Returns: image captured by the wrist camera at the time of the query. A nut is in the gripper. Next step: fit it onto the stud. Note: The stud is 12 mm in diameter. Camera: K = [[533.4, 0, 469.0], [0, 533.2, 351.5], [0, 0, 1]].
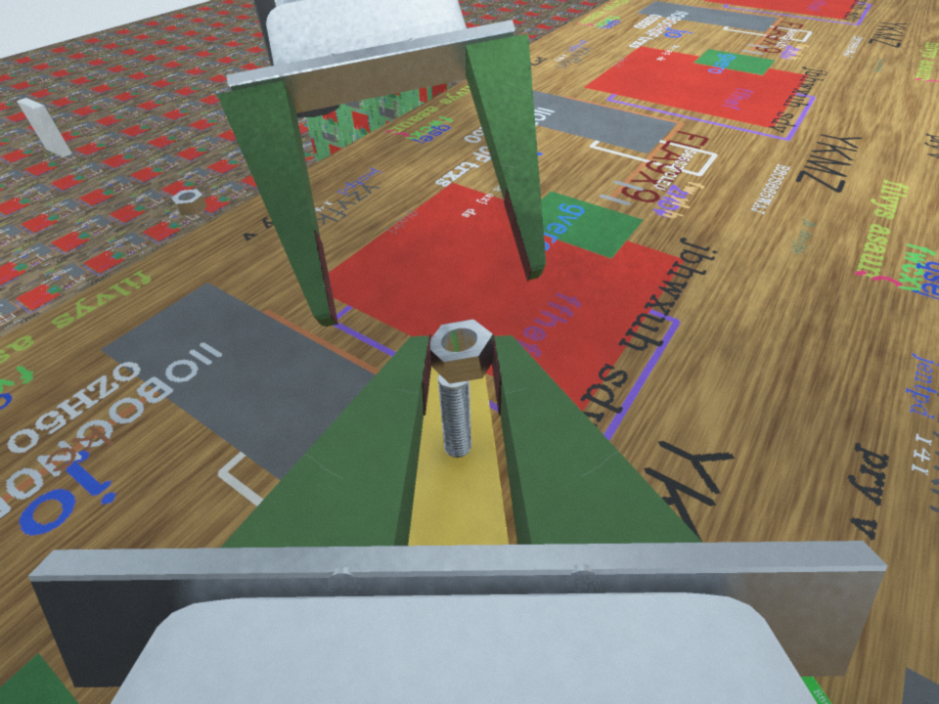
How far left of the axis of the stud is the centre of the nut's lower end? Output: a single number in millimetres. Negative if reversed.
-4.1
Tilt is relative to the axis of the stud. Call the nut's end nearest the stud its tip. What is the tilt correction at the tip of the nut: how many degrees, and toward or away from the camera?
6° away from the camera
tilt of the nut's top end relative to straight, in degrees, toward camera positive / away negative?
-6°
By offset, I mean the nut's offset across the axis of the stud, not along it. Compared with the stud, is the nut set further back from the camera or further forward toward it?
Further forward
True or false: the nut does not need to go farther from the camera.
False
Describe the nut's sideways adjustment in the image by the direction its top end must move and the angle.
Right, 8°
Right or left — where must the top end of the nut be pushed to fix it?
It must be pushed to the right.
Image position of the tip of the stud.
[453, 376]
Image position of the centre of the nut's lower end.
[464, 362]
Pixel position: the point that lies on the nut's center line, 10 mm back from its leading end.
[459, 340]
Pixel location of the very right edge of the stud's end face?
[468, 375]
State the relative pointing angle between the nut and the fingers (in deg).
72°
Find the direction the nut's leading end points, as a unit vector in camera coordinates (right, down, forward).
[0.16, 0.75, 0.65]
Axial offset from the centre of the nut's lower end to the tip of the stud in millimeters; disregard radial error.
15.3 mm
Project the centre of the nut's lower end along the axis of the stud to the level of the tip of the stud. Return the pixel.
[465, 391]
